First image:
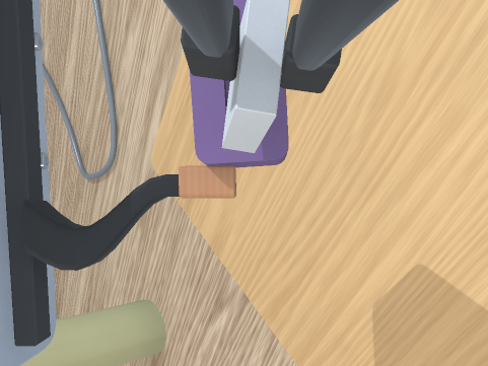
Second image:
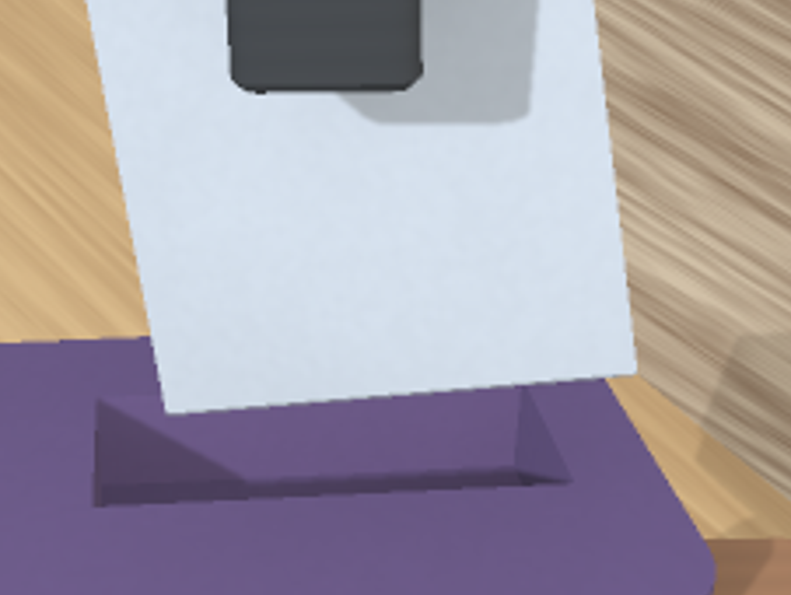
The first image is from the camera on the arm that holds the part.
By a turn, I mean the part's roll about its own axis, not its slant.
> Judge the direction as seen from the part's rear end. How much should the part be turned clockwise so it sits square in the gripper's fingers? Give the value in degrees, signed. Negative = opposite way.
0
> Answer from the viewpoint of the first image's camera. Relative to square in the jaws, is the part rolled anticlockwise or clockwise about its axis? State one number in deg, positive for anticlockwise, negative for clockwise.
0
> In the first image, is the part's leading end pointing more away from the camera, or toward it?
away
